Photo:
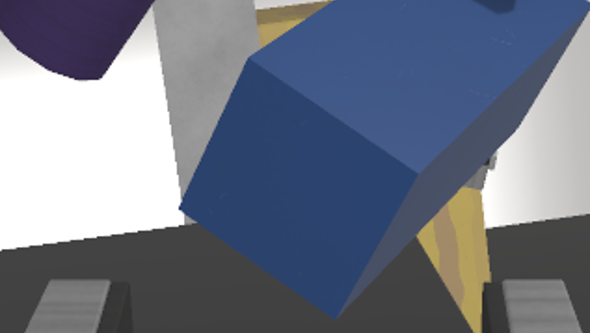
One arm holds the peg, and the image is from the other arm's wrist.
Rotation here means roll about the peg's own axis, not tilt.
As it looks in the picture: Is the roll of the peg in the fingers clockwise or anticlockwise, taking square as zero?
Clockwise

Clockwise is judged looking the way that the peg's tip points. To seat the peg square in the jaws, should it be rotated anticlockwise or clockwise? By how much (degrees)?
Clockwise, 16°
